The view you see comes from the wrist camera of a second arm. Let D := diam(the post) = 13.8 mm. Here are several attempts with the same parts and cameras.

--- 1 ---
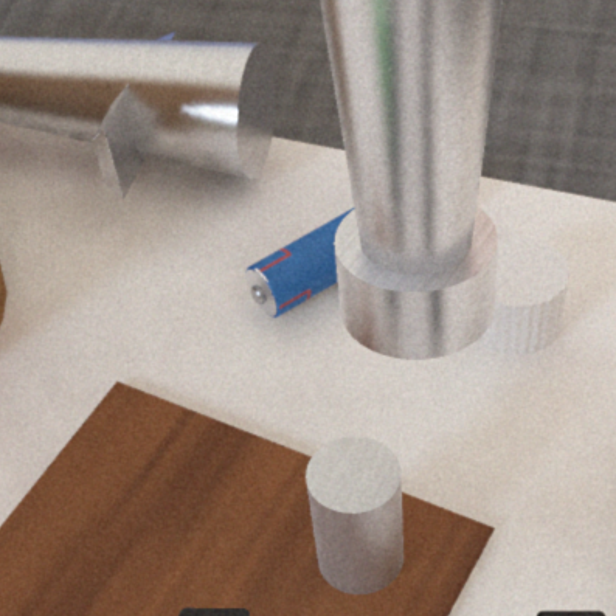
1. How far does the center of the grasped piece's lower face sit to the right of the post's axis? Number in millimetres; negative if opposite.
9.7

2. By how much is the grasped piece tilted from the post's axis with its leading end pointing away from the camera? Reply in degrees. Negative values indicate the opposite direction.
-5

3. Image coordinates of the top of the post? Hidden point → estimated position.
[353, 474]

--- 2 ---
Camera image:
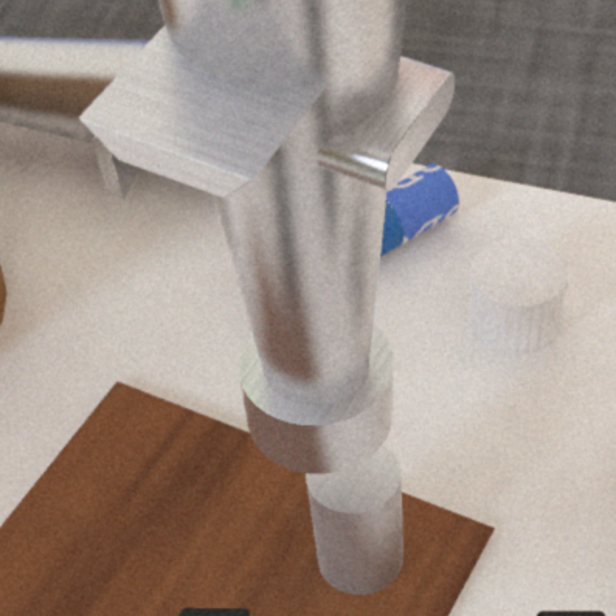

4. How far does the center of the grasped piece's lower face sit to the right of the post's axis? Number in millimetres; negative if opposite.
-3.8

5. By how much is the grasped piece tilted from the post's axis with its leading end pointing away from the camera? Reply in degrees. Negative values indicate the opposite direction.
2

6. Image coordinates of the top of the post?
[353, 474]

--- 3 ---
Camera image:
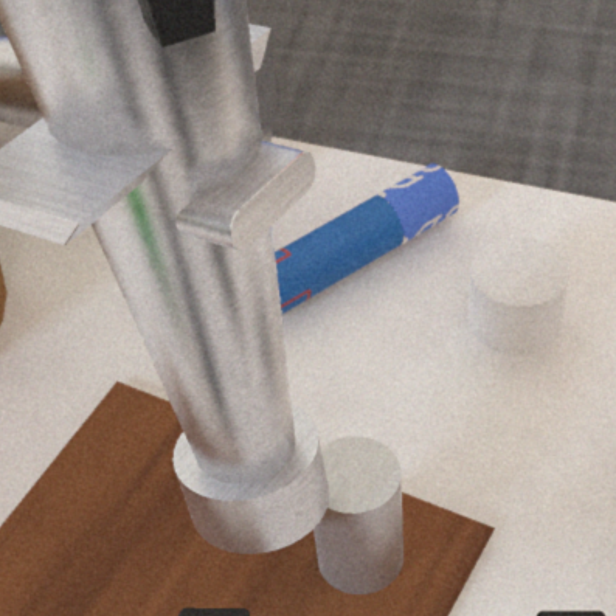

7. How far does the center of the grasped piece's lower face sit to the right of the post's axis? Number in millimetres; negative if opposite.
-13.6

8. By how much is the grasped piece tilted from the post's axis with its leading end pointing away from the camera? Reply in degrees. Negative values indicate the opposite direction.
-9

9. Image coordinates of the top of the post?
[353, 474]

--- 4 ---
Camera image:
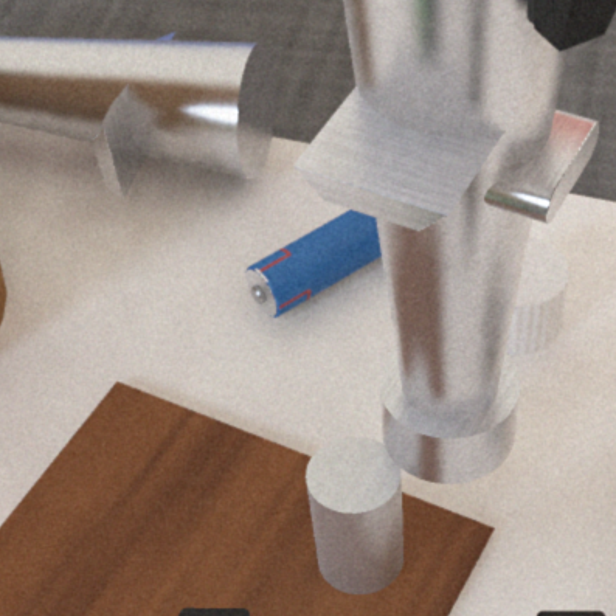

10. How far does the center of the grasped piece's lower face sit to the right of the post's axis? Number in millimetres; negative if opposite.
14.0

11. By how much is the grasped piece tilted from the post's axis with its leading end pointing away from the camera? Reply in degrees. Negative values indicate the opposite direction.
0

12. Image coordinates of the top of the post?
[353, 474]
